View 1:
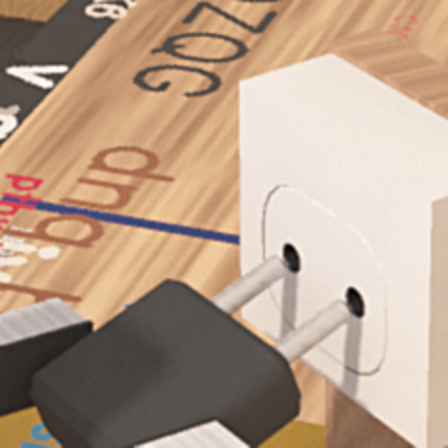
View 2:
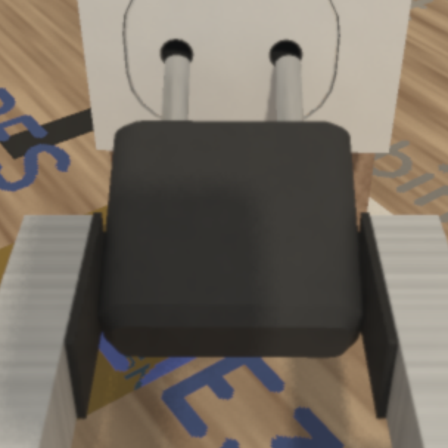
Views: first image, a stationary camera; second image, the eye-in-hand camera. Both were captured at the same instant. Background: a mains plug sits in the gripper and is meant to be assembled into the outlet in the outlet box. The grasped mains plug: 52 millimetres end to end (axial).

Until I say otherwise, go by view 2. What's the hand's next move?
Tilt the mains plug's back end 19 deg toward the camera, pivoting on its leading end. Then slide it straight in.
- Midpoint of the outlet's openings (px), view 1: (323, 279)
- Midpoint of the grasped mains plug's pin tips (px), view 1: (312, 285)
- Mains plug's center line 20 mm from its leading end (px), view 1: (226, 349)
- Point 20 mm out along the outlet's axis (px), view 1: (231, 312)
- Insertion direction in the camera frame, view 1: [0.85, -0.22, 0.47]
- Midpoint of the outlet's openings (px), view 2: (231, 54)
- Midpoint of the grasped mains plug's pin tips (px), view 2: (232, 62)
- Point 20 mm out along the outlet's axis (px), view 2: (229, 117)
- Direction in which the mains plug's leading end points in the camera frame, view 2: [0.01, -0.86, 0.50]
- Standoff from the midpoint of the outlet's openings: 2.6 mm
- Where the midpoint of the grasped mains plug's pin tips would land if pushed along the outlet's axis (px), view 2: (233, 54)
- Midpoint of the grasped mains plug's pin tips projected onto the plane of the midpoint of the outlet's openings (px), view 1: (324, 280)
